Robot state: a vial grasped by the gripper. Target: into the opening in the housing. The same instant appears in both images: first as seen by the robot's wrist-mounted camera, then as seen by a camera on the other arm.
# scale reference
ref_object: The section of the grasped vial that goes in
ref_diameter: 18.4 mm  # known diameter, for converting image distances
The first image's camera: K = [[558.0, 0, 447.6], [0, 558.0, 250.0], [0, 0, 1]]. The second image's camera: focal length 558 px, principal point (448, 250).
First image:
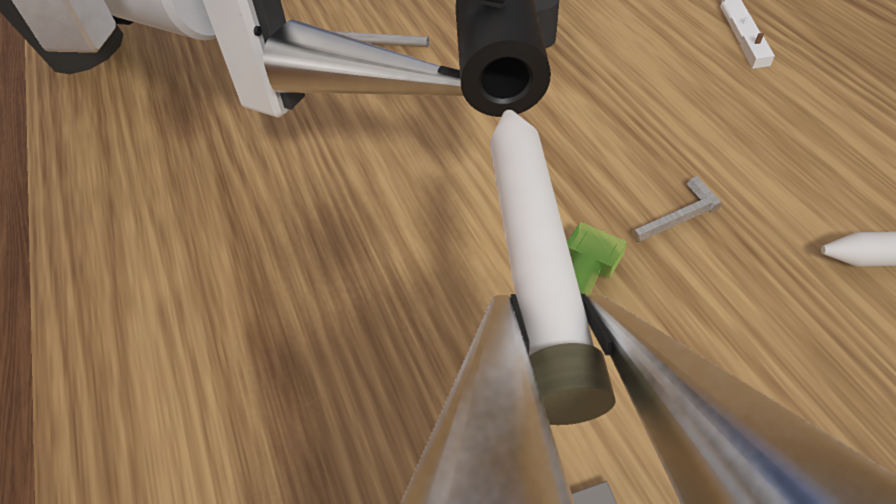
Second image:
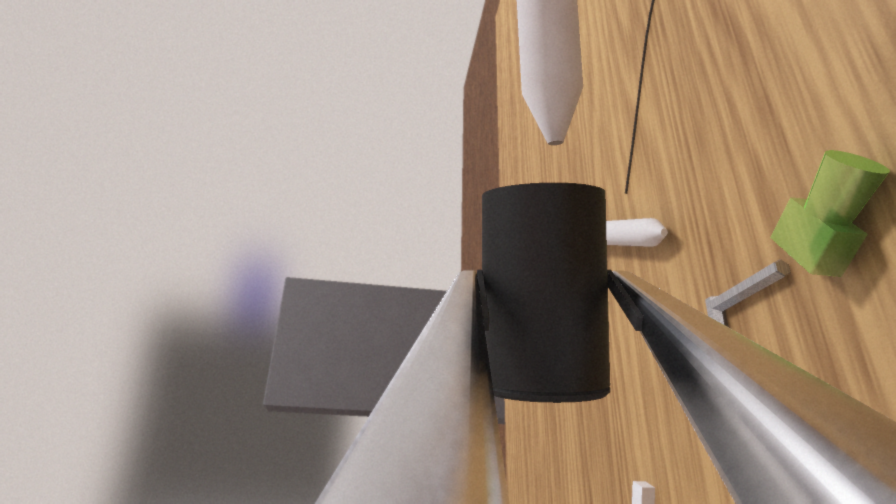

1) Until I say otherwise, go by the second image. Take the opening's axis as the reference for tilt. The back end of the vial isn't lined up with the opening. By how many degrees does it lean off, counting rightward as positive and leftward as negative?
-2°

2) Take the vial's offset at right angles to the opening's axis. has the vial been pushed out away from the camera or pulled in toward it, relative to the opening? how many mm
pushed out away from the camera, 0.8 mm

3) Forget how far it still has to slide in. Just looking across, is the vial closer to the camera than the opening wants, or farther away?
farther away

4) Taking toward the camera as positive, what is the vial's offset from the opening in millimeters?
-0.8 mm

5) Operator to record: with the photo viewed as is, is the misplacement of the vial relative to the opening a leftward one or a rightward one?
Rightward

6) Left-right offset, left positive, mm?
-4.1 mm
